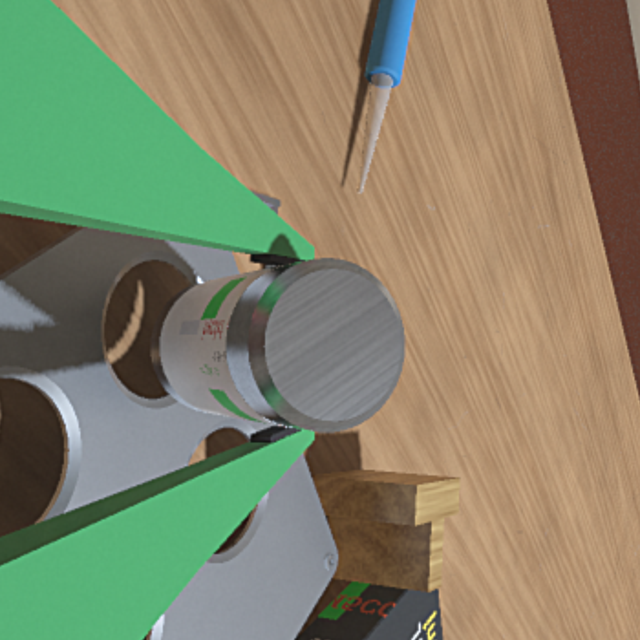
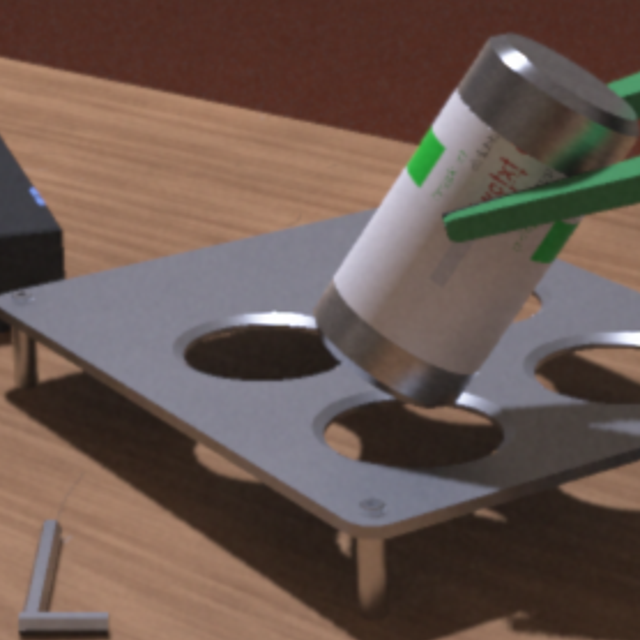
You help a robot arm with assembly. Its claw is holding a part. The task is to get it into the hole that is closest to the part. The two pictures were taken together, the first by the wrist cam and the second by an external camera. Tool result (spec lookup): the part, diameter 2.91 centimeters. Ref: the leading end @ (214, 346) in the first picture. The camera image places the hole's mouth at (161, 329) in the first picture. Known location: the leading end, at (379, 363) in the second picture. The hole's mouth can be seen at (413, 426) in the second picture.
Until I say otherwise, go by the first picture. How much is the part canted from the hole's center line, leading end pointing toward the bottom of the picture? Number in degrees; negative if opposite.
1.0
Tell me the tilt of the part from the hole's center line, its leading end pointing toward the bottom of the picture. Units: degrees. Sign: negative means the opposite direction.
1.0
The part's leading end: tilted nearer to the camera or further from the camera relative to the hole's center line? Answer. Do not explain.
further
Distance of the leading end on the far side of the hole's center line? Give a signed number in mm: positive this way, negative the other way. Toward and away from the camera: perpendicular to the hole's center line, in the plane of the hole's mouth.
5.5
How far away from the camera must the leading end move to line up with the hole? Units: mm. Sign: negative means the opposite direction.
-5.5
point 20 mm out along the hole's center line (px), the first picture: (235, 330)
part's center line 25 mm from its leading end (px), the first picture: (257, 345)
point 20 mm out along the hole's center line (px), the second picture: (413, 316)
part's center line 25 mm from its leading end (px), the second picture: (458, 245)
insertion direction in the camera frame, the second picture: [0.04, 0.95, 0.31]
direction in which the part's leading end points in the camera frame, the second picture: [-0.49, 0.81, 0.31]
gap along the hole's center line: 10.3 mm
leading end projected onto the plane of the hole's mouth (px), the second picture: (379, 418)
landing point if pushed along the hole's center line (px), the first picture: (178, 345)
